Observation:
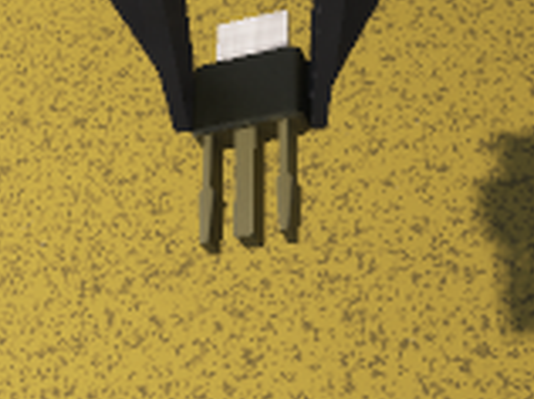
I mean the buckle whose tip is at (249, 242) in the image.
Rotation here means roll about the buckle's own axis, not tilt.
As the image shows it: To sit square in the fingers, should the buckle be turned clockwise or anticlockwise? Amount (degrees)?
clockwise, 19 degrees
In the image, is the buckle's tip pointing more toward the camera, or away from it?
toward
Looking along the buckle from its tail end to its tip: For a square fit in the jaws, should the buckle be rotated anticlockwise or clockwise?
anticlockwise
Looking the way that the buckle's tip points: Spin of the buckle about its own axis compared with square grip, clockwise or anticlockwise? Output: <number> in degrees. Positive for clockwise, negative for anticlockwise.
19
